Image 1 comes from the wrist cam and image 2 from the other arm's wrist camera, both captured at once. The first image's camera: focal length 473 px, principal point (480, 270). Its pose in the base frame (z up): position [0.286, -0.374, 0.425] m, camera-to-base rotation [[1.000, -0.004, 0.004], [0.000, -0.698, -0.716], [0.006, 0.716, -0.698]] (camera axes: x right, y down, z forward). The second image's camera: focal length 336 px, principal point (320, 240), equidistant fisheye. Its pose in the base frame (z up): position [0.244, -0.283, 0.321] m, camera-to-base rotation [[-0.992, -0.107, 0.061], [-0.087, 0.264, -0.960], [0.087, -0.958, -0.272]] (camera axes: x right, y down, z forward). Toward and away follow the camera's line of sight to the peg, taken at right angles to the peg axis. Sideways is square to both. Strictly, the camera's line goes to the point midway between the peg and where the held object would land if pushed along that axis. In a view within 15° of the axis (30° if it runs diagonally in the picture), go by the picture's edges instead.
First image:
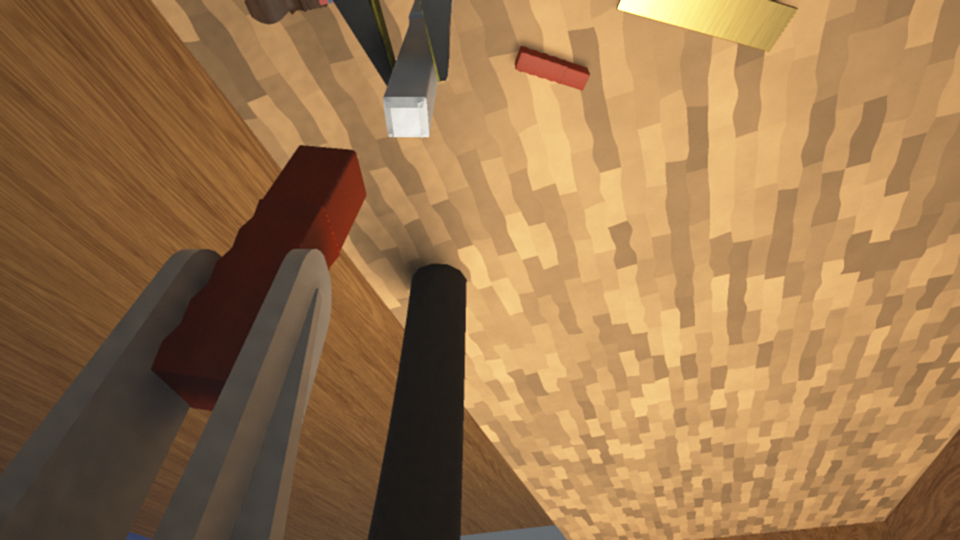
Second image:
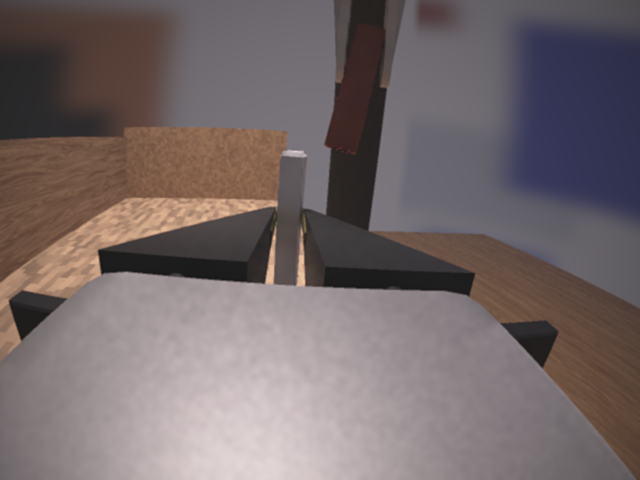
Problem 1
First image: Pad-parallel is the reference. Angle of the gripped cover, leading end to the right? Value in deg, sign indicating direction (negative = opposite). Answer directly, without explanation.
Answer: 9
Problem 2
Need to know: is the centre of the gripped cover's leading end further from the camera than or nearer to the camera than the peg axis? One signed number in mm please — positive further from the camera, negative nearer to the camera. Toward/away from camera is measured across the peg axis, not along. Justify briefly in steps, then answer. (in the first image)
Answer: The first image: leading end at (334, 171), peg at (405, 121)
The second image: leading end at (340, 149), peg at (294, 151)
Let g be the gap along the axis, d the offset away from the first image's camera, and s the offset to the right in the first image
s ≈ -12.4 mm
In the first image it looks 17.5 mm out along the axis: 0.46 g + 0.88 d + 0.1 s = 17.5
In the second image it looks 2.6 mm out along the axis: 1.0 g + 0.05 d + 0.03 s = 2.6
Solving: g = 2.0 mm, d = 20.3 mm
So: 20.3
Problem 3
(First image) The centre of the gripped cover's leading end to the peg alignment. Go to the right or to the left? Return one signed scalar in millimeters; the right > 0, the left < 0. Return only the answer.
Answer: 12.4
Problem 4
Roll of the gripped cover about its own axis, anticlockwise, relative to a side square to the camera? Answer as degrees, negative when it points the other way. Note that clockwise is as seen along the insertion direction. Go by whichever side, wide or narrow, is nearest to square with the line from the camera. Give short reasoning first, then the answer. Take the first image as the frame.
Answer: Across its leading end, its midline runs from (306, 168) to (362, 174)
Square to the camera, that would run from (306, 155) to (360, 186)
So it's rolled about 35° anticlockwise
So: 35
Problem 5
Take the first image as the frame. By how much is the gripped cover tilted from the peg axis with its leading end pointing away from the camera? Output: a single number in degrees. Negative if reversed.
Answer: -10
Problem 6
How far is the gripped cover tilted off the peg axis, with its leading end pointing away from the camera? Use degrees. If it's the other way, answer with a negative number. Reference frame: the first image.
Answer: -10
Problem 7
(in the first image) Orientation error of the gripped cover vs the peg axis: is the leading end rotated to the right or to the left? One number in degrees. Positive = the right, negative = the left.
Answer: 5
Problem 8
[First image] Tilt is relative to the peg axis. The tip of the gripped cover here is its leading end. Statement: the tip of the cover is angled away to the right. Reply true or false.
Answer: true
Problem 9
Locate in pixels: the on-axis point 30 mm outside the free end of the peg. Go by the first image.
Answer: (388, 190)
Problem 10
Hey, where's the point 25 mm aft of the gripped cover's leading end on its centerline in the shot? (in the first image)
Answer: (295, 239)
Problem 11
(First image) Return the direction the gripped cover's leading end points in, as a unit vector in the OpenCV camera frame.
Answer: [0.15, -0.75, 0.64]
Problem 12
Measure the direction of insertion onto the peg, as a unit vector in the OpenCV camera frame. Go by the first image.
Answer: [0.00, -0.69, 0.73]
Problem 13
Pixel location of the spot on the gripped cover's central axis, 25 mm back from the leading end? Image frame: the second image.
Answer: (353, 100)
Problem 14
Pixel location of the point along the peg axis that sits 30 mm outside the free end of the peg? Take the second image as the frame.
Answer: (300, 85)
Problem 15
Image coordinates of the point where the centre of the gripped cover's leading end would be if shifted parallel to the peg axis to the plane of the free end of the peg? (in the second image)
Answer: (339, 153)
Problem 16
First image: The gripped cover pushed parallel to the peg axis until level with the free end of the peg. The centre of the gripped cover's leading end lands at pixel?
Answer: (335, 167)
